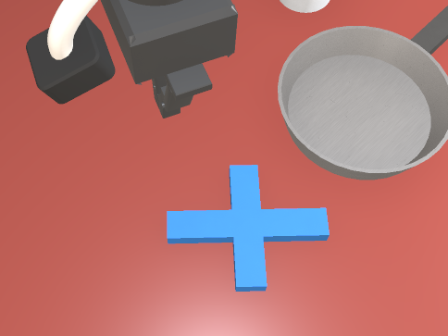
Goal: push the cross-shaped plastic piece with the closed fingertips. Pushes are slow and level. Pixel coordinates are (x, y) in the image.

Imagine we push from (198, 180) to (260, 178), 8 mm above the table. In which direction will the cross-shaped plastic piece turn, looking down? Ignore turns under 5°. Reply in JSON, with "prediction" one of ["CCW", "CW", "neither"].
{"prediction": "CW"}

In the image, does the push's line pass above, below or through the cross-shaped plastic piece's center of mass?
Above it
